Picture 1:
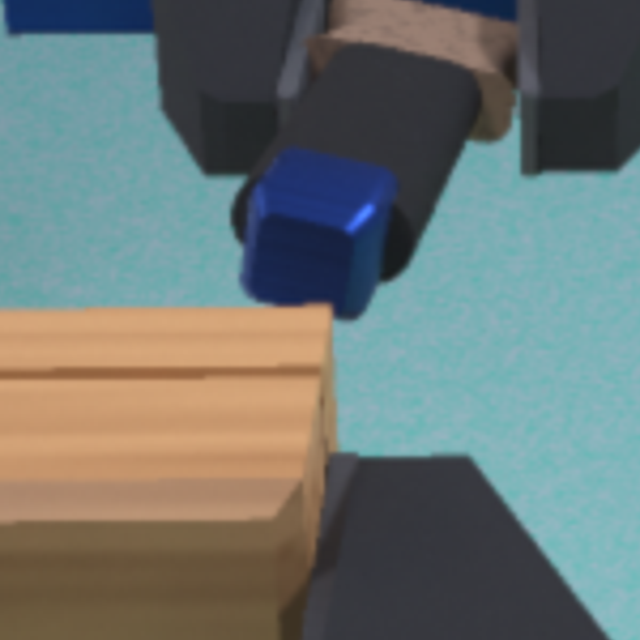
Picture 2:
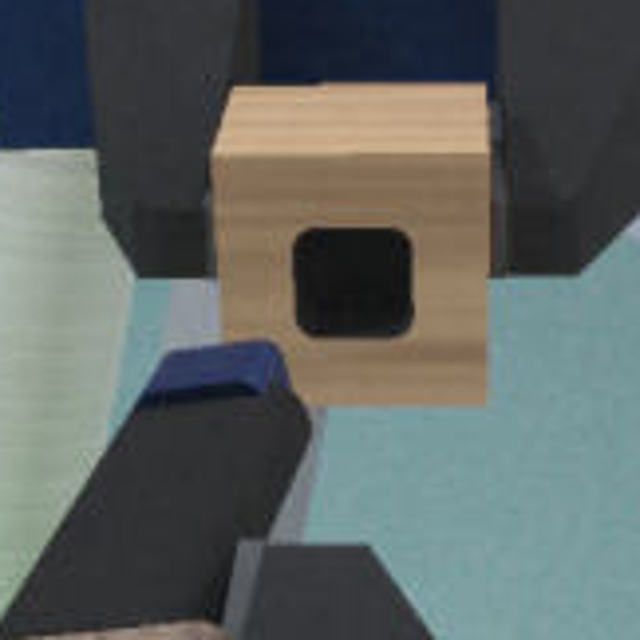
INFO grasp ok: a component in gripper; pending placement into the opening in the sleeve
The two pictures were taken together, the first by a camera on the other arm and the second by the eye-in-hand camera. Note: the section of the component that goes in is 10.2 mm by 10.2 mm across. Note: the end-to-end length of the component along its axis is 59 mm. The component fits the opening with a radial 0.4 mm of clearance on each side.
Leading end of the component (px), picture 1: (301, 266)
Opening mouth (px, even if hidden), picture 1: (147, 483)
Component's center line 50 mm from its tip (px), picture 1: (415, 68)
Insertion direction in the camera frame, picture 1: [0.00, 0.46, -0.89]
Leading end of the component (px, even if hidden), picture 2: (239, 388)
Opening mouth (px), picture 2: (353, 283)
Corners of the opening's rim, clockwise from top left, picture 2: (291, 227), (412, 226), (414, 338), (295, 339)
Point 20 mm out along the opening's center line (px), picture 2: (343, 369)
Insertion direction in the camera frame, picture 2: [0.02, -0.45, 0.89]
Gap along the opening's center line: 29.5 mm
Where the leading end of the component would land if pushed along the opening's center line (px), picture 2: (268, 259)
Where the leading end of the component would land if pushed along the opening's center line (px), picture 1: (265, 448)
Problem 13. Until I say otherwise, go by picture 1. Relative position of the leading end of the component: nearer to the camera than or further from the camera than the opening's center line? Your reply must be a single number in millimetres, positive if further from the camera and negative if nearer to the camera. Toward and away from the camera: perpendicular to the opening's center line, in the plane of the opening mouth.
-4.5
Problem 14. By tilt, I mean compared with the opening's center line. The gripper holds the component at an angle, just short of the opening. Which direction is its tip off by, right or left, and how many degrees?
Left, 8 degrees
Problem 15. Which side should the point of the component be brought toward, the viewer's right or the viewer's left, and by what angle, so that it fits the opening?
The viewer's right, 8°
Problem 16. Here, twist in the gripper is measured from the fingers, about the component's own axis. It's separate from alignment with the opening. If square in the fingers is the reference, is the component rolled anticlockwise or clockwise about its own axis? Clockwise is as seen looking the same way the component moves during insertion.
Anticlockwise
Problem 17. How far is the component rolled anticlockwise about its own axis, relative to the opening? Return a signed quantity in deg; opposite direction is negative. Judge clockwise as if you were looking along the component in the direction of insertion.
+11
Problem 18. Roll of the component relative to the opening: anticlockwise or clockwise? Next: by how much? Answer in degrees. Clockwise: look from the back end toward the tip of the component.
Anticlockwise, 11°
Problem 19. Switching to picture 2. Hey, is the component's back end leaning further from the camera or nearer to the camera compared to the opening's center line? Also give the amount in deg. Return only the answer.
Further, 3°
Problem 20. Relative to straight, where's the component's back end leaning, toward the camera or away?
It's leaning away from the camera.
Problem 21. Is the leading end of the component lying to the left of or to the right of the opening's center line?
Left
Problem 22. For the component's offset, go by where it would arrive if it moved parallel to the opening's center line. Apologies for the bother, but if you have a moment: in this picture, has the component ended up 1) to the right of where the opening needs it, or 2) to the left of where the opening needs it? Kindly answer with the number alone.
2
